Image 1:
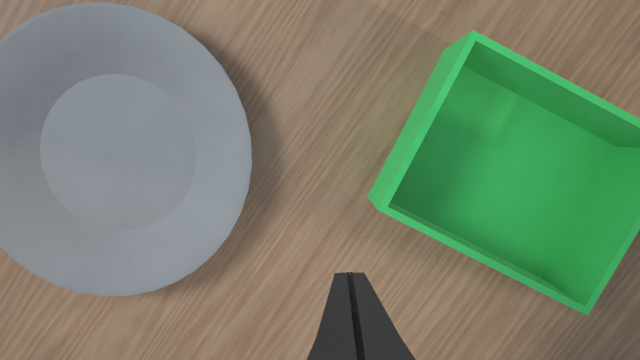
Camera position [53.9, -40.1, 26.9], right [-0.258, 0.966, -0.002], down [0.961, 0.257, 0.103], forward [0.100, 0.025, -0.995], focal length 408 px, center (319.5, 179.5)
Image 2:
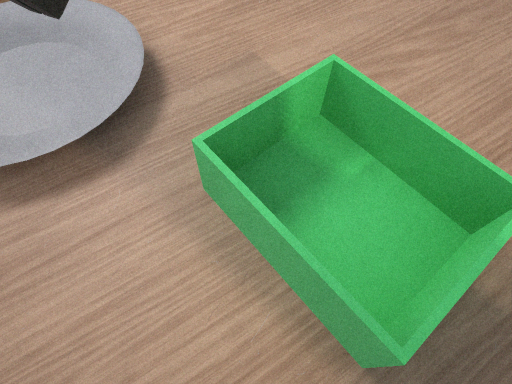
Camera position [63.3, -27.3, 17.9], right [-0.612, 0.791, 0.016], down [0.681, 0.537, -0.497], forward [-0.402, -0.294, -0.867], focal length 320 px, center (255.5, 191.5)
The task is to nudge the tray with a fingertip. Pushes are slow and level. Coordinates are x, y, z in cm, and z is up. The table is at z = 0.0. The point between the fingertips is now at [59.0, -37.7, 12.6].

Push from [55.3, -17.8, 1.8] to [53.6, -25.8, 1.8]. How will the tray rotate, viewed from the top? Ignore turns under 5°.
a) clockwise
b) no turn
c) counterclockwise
b
